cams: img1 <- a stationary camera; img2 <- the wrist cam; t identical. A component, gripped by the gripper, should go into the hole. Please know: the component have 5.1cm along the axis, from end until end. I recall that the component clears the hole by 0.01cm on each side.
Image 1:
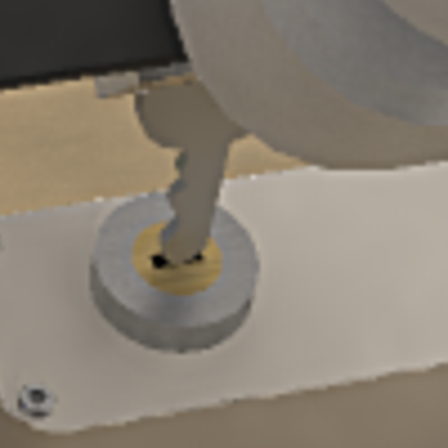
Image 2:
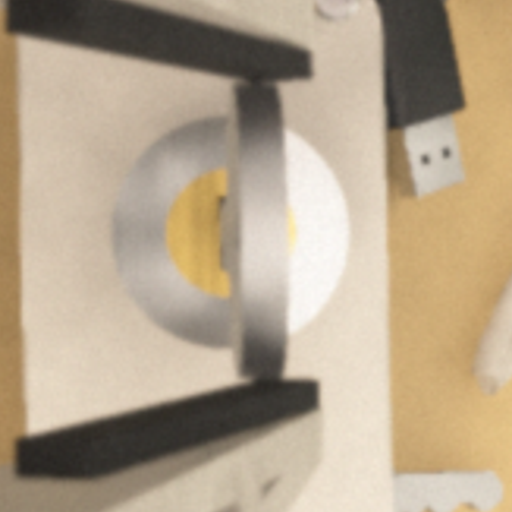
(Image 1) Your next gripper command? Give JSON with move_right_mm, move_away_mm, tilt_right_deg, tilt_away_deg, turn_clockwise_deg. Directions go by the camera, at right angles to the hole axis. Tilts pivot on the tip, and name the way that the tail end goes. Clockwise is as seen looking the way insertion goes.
{"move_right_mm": 0.0, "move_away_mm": 0.0, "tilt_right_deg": 0, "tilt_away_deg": 0, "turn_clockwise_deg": 0}
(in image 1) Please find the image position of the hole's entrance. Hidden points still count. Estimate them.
(177, 258)
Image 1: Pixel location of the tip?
(177, 257)
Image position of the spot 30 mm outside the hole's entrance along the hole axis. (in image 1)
(206, 130)
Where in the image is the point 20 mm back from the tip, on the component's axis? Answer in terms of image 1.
(196, 172)
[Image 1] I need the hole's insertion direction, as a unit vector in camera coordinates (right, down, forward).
[-0.12, 0.74, 0.66]
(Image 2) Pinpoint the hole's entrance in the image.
(231, 232)
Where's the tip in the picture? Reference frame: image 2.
(231, 232)
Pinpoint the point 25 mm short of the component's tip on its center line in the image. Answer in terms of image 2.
(245, 231)
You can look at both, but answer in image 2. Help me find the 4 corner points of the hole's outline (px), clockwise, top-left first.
(218, 195), (243, 194), (245, 270), (220, 270)
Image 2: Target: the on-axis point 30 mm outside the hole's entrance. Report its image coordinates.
(246, 232)
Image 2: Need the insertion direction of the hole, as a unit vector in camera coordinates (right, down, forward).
[-0.23, 0.00, 0.97]
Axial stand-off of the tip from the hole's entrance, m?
0.000 m
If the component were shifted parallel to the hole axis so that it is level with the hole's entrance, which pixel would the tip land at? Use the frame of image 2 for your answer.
(231, 232)
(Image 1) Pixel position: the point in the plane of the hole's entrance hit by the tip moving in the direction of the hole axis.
(177, 258)
